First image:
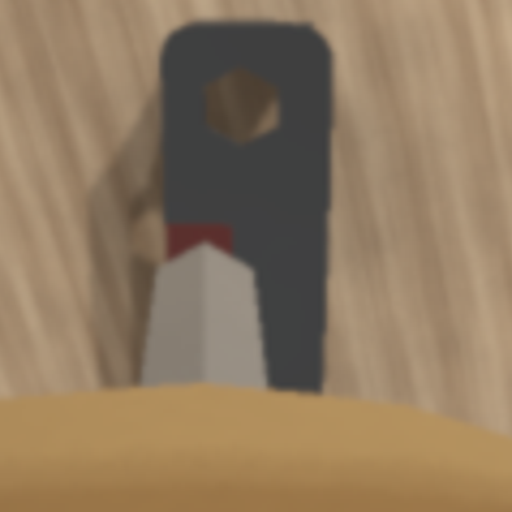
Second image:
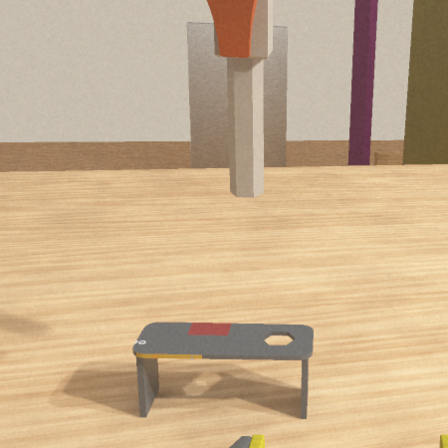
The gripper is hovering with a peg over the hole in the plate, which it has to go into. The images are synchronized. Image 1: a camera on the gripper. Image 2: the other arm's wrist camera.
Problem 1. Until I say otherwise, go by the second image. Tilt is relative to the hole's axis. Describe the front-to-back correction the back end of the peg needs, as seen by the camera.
Leaning away from the camera
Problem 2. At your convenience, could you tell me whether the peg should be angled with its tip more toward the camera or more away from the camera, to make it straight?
Toward
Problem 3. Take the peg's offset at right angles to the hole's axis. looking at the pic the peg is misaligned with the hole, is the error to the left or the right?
to the left
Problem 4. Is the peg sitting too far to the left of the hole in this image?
Yes
